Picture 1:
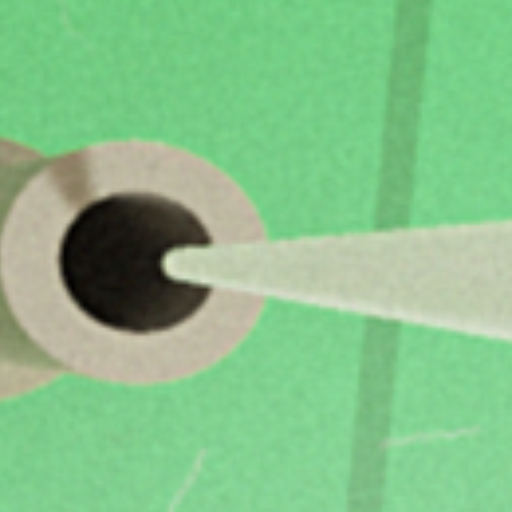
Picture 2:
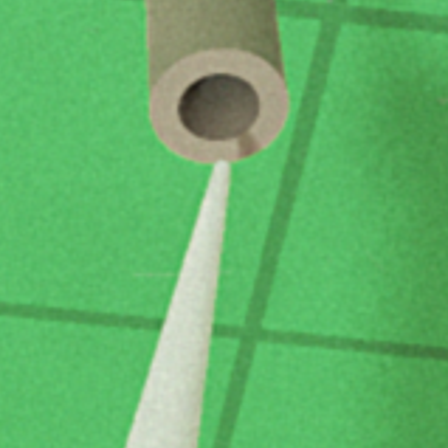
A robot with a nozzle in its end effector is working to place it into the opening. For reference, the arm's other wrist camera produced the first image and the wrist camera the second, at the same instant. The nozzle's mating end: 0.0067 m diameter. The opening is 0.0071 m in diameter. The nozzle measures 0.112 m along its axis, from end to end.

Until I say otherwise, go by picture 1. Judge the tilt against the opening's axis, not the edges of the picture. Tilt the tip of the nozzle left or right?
Right

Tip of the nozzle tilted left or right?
Left
